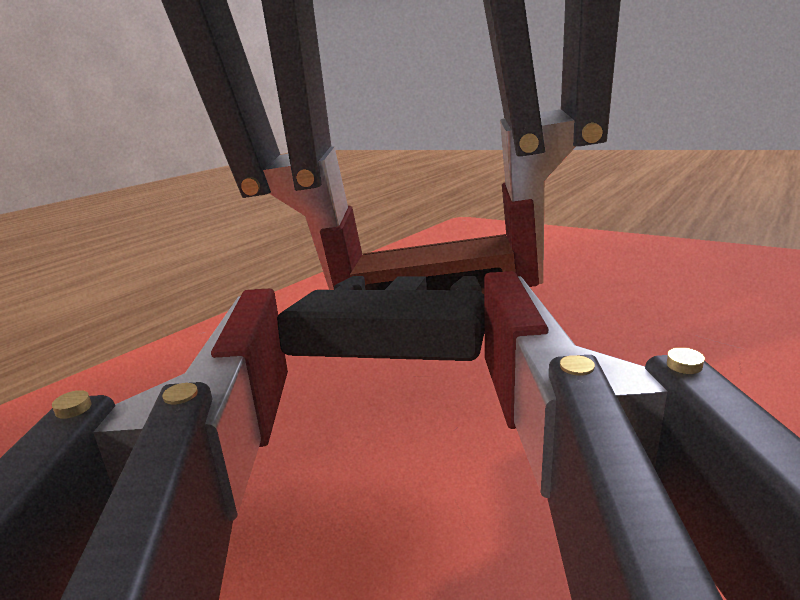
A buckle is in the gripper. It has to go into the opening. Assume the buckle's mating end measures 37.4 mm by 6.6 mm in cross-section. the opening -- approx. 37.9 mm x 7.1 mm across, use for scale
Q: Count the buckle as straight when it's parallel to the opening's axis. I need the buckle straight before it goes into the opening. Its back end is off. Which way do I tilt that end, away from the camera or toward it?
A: Away from the camera.
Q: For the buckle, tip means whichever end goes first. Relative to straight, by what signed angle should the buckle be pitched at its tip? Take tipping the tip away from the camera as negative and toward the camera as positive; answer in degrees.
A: +2°
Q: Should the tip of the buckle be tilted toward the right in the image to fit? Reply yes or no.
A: no
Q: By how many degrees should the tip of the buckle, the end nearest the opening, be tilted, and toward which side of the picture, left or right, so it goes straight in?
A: 7° to the left
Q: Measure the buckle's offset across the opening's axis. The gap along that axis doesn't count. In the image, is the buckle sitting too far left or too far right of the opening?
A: Left
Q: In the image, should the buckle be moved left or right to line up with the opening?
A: Right
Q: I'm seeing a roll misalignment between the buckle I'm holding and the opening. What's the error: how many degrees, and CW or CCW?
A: 6° CW
